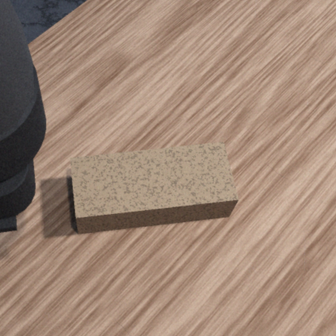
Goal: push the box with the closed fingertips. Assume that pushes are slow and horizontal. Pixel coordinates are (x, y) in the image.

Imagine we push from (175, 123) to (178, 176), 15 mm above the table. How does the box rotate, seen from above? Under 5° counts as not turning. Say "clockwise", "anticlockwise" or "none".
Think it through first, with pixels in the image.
In the image, it goes mostly down.
The center of mass is at (150, 188).
The push's line passes right of the center of mass.
Pushing down, right of the center of mass, turns it clockwise.
Answer: clockwise
